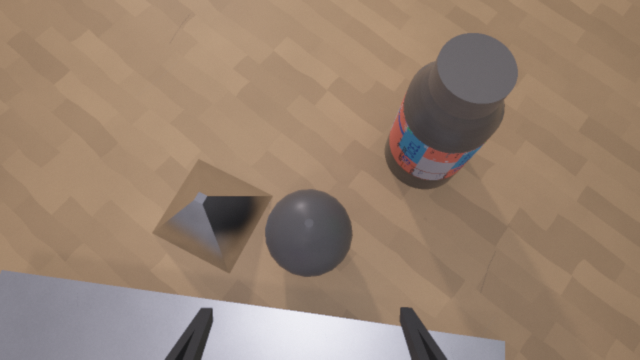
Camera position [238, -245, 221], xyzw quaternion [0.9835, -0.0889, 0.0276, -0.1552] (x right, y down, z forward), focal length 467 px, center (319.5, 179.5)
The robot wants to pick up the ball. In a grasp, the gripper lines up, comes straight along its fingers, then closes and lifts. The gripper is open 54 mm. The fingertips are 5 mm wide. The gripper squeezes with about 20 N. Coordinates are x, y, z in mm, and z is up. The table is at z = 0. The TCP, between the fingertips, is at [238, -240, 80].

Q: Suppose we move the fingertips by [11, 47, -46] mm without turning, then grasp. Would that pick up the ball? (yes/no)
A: no

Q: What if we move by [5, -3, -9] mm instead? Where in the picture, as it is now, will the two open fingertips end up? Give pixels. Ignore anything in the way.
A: [234, 322] and [411, 322]

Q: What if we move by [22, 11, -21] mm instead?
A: [285, 270] and [442, 270]
